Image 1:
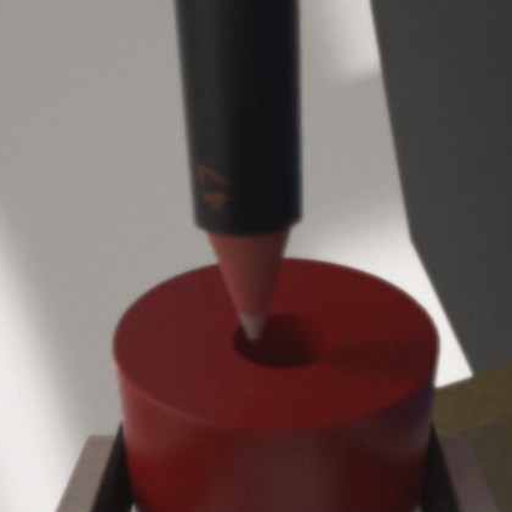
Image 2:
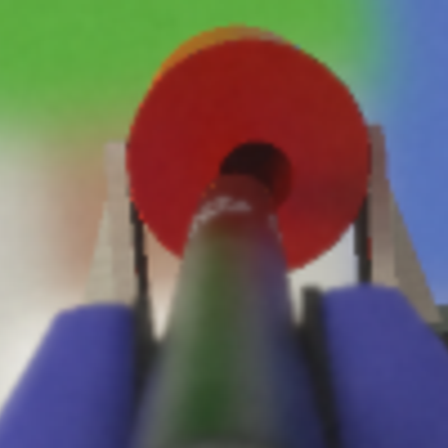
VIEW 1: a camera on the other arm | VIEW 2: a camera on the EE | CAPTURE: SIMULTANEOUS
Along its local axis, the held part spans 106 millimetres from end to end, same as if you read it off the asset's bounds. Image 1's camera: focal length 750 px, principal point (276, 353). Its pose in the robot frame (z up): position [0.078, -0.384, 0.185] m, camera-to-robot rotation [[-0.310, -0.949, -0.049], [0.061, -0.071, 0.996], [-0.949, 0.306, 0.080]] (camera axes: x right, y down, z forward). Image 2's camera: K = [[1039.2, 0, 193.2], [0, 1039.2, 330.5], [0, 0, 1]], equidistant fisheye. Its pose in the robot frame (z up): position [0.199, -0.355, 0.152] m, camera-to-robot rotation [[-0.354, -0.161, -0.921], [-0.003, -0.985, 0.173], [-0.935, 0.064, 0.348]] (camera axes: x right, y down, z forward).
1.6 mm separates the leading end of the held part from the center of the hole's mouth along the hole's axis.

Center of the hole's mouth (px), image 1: (283, 339)
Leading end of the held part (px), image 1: (254, 336)
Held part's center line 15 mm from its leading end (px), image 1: (246, 177)
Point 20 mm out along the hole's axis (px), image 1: (285, 132)
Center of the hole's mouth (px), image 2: (256, 178)
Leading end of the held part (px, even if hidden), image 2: (236, 198)
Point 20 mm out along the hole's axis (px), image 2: (264, 211)
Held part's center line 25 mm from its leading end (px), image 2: (235, 232)
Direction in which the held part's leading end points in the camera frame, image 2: [0.05, -0.27, 0.96]
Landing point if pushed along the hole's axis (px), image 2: (236, 196)
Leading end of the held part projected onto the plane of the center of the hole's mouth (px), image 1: (254, 351)
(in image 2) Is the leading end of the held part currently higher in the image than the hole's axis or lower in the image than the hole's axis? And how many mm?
2.4 mm lower
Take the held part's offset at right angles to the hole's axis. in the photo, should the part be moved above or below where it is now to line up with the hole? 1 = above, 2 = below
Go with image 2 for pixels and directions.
1
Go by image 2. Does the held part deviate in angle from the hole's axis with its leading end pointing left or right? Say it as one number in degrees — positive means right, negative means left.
2
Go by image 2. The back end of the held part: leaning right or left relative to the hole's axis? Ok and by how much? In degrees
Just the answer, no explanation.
2° left
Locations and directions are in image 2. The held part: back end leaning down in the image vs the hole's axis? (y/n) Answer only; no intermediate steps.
No
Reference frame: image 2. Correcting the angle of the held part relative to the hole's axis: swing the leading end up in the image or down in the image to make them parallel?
Up
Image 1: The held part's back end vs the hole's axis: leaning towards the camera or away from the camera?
Away
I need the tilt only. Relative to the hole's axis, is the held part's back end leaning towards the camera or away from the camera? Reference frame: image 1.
Away
